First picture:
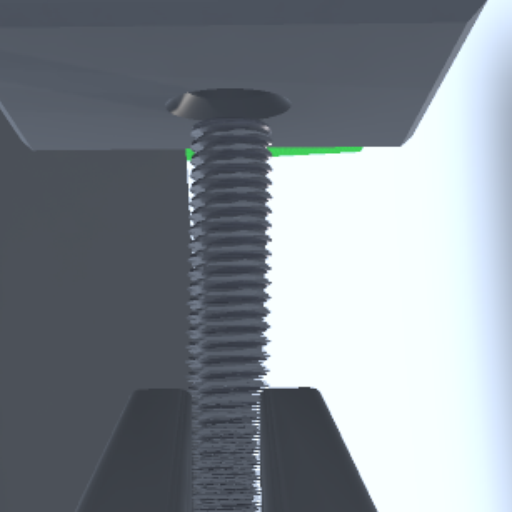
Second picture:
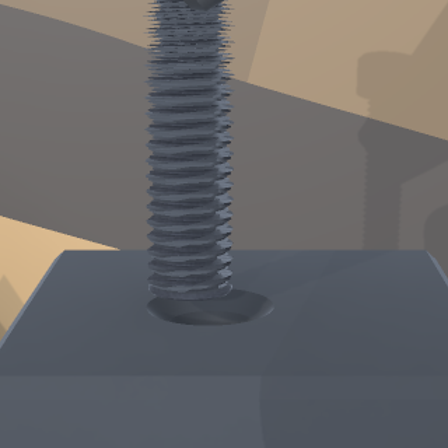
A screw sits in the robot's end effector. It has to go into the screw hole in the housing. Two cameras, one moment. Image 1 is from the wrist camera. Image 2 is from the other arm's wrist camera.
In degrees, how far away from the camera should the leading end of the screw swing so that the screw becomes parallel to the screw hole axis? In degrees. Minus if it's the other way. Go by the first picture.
-0.9
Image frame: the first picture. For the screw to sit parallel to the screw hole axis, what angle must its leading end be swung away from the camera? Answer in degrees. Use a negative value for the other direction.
-0.9
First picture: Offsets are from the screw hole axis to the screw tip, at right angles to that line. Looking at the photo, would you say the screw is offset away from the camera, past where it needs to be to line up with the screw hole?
Yes
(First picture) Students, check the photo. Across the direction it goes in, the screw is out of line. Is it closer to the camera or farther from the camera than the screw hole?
Farther
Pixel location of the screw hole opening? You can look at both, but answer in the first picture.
(228, 106)
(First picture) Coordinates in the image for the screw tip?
(231, 126)
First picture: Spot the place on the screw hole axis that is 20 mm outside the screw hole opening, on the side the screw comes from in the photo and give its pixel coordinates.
(230, 317)
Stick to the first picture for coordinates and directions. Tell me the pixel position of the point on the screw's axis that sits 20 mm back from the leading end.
(228, 335)
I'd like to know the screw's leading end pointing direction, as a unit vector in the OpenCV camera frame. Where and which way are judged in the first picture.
[0.02, -0.98, 0.19]
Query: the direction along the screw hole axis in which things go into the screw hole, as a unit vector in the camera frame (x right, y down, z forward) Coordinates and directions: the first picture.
[-0.01, -0.98, 0.18]
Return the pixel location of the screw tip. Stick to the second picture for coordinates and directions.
(190, 290)
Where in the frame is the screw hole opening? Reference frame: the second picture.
(210, 305)
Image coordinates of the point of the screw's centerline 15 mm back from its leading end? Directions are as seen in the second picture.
(189, 126)
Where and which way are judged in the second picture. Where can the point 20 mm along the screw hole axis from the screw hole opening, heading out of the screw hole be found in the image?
(207, 85)
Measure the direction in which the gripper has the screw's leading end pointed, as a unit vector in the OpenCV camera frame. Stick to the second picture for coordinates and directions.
[-0.02, 0.94, 0.33]
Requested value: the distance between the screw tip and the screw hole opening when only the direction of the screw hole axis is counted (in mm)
1.5
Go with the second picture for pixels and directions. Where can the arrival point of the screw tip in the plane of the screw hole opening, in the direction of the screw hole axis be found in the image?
(190, 306)
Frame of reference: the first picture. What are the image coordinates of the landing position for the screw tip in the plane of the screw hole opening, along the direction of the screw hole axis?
(231, 111)
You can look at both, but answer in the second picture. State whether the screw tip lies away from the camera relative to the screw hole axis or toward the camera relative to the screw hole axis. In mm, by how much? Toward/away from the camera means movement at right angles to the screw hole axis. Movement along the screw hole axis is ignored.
0.2 mm toward
